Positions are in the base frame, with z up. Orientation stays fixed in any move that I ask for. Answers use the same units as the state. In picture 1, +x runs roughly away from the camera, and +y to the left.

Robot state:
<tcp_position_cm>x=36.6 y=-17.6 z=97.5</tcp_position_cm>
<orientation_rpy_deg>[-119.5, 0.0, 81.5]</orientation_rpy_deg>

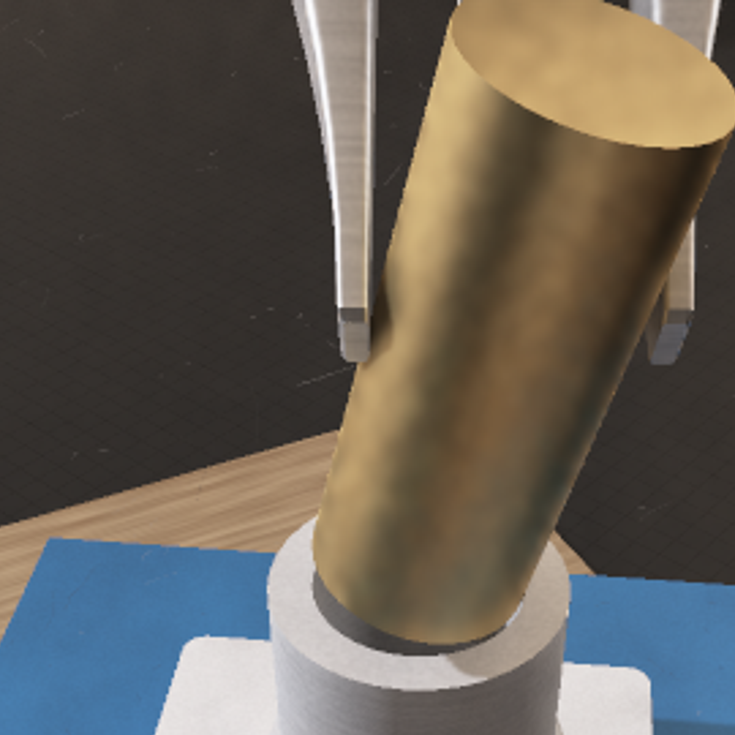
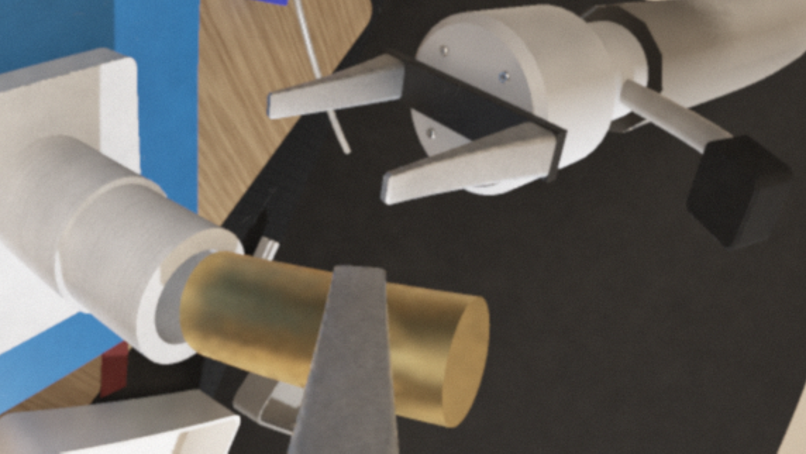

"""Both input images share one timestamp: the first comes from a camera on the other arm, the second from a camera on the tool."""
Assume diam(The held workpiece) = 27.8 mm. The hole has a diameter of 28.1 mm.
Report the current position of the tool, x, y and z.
x=36.6 y=-17.6 z=97.5
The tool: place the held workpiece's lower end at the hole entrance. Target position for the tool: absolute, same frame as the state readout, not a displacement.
x=36.8 y=-17.6 z=96.9
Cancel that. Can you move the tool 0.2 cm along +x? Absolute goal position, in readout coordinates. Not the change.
x=36.8 y=-17.6 z=97.5
